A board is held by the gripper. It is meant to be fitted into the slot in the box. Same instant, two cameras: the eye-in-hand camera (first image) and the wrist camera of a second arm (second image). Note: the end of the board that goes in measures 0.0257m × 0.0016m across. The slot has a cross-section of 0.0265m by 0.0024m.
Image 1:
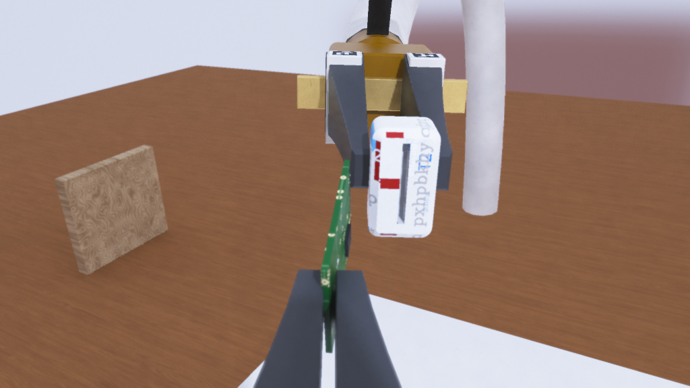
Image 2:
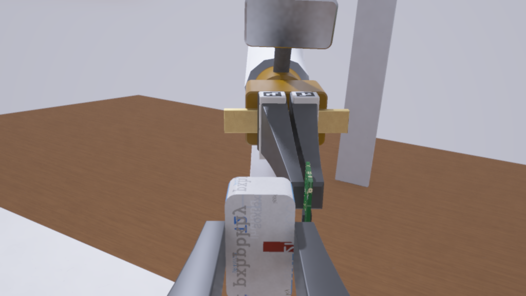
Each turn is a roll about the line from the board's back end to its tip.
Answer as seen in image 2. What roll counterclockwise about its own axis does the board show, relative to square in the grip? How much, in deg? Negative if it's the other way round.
-3

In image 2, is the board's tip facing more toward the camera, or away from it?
toward

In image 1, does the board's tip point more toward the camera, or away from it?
away
